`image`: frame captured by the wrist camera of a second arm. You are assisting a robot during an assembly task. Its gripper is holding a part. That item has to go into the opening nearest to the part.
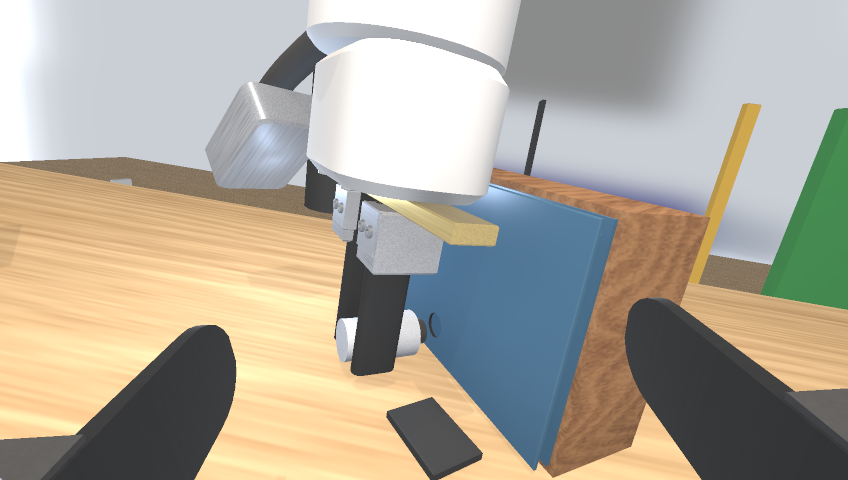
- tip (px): (421, 330)
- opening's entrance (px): (434, 325)
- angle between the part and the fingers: 92 degrees

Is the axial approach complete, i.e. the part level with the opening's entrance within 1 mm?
no
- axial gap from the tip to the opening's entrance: 8.2 mm
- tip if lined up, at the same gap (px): (420, 326)
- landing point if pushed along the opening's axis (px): (436, 329)
